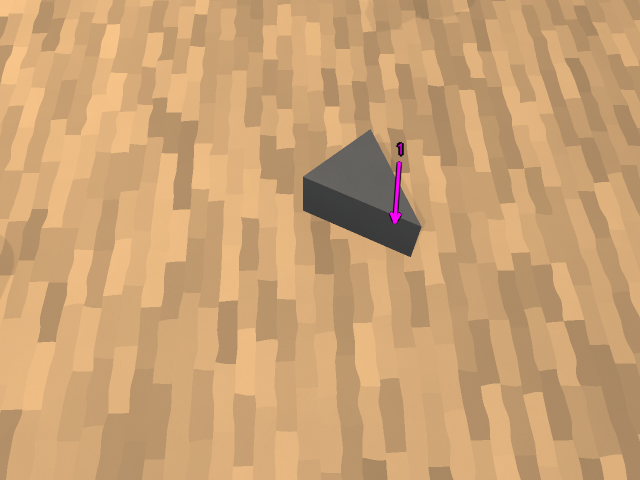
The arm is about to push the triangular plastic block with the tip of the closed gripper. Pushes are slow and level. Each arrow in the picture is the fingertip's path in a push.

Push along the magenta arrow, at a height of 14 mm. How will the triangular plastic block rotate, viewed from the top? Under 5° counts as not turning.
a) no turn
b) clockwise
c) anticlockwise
b
